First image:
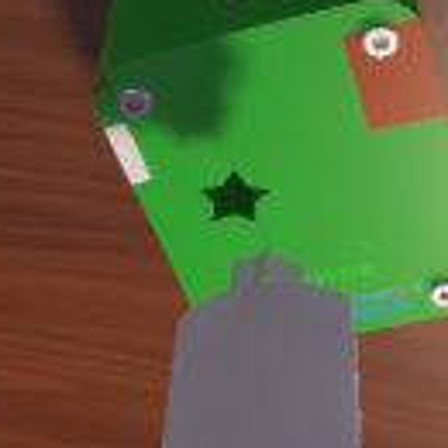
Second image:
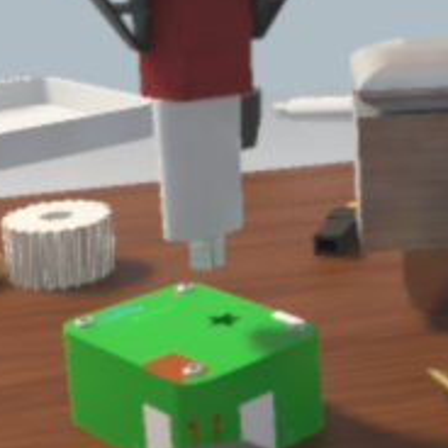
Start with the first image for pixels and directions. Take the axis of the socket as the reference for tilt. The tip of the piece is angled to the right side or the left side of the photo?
It is angled to the right side.
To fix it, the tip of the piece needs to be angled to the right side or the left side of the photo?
It needs to be angled to the left side.
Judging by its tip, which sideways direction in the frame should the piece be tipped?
Left
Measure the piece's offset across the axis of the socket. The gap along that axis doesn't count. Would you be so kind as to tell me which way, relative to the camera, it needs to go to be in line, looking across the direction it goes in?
Away from the camera
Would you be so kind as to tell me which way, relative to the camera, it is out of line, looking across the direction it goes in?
Toward the camera
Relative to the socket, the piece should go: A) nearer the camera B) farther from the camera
B
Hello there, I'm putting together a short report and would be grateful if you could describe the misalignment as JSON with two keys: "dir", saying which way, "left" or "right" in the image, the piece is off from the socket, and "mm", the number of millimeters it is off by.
{"dir": "right", "mm": 4.2}
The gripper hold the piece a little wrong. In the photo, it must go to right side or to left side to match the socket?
Left side
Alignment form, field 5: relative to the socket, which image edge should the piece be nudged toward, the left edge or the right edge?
Left edge
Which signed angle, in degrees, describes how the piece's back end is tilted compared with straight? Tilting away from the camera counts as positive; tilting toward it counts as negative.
+3.1°
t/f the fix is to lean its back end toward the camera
true
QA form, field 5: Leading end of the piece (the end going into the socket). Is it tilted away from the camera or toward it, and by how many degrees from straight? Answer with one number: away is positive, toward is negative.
-3.1°
